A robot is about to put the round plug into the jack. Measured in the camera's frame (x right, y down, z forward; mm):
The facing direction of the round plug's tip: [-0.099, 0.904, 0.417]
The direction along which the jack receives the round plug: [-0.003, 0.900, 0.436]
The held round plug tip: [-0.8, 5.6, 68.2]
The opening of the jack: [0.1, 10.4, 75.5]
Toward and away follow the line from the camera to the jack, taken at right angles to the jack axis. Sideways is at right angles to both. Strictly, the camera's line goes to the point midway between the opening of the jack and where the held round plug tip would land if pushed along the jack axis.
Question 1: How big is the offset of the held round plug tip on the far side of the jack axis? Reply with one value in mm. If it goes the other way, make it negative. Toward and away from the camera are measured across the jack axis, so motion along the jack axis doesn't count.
-5
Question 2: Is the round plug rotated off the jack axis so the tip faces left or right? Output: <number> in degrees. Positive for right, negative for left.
-6
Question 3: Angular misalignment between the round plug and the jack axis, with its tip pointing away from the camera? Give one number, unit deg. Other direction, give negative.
-1
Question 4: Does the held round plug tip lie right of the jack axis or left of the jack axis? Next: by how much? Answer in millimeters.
left, 1 mm
